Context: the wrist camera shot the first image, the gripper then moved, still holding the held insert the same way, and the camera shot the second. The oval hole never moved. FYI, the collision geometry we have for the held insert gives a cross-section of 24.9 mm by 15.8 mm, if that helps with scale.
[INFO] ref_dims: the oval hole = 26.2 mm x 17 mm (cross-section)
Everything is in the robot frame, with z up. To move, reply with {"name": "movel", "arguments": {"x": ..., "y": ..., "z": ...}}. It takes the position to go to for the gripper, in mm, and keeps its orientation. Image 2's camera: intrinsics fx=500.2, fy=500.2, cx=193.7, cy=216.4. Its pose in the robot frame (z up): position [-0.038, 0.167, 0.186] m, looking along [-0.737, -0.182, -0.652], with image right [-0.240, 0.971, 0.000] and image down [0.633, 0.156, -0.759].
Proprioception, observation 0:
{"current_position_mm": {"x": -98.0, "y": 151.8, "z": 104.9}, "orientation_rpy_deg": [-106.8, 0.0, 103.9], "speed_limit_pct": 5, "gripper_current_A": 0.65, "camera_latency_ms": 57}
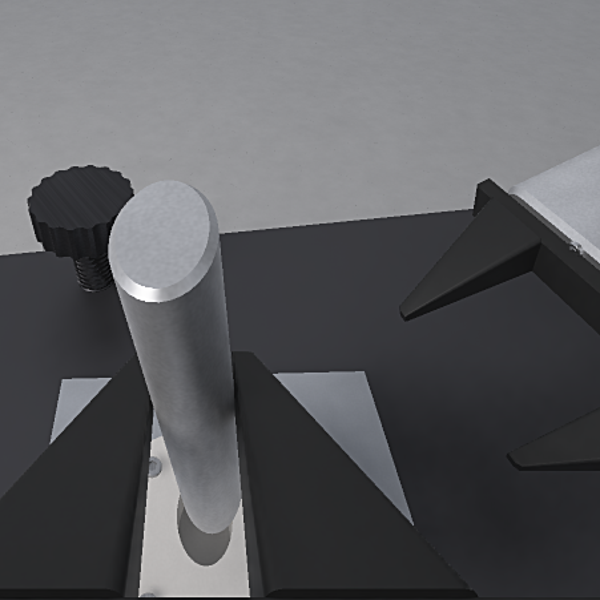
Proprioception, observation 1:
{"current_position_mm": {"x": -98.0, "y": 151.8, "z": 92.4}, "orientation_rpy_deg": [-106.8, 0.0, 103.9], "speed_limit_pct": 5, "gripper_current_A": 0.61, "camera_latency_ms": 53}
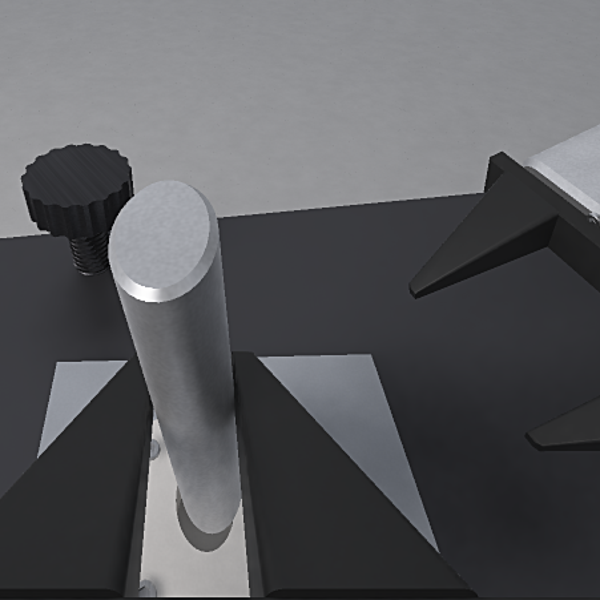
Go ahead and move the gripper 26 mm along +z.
{"name": "movel", "arguments": {"x": -98.0, "y": 151.8, "z": 118.4}}
